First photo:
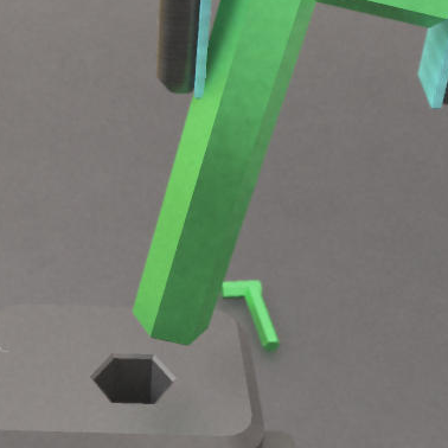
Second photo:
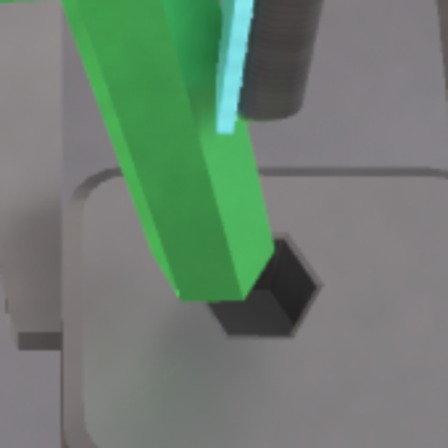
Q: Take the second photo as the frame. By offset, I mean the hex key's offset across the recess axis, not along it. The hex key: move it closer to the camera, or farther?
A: Farther

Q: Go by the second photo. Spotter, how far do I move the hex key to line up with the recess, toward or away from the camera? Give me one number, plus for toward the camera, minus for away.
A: -1.9 mm

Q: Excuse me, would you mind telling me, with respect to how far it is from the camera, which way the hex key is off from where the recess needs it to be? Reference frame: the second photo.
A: Too near the camera

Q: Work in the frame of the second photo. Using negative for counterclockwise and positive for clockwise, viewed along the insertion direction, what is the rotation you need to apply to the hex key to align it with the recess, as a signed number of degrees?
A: -3°

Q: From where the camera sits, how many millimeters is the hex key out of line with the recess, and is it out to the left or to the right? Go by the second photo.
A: 3.9 mm, to the left

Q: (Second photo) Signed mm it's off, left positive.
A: 3.9 mm

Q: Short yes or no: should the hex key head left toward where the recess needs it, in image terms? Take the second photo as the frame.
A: No

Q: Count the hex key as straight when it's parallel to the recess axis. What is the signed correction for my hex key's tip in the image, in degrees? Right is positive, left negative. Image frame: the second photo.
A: -11°
